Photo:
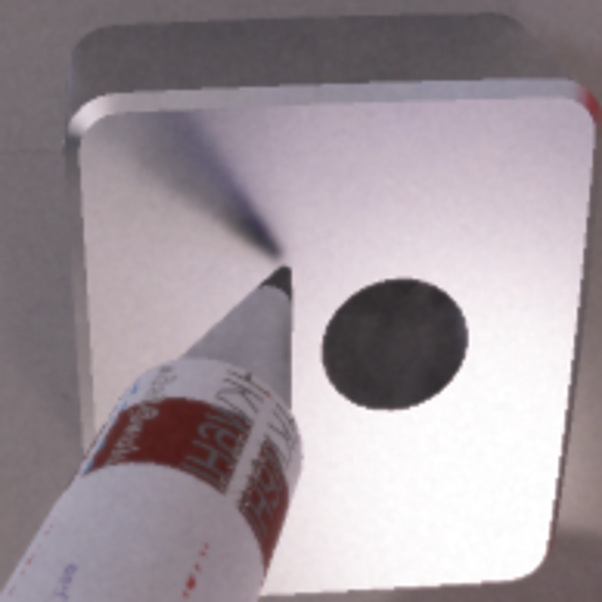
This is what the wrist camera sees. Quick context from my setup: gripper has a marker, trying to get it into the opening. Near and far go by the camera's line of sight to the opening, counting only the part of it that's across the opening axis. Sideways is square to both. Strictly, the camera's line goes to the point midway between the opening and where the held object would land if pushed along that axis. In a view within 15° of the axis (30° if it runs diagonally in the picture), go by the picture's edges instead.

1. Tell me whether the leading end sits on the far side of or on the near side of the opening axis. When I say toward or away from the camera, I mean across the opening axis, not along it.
near side
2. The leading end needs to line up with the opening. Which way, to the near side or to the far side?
far side
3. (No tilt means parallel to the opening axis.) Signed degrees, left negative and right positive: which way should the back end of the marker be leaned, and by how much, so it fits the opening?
+16°
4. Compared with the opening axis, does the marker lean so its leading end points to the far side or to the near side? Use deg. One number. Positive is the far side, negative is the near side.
7
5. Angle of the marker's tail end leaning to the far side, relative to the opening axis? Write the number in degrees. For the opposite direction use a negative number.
-7
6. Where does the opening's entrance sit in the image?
[395, 346]
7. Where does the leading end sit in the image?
[284, 272]
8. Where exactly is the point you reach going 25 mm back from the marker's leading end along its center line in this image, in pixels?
[242, 365]
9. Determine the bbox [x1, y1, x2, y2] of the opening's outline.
[321, 278, 468, 411]
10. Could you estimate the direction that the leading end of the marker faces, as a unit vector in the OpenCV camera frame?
[0.33, -0.41, 0.85]
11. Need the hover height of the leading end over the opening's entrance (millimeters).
2
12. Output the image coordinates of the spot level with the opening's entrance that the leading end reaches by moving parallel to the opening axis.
[282, 265]
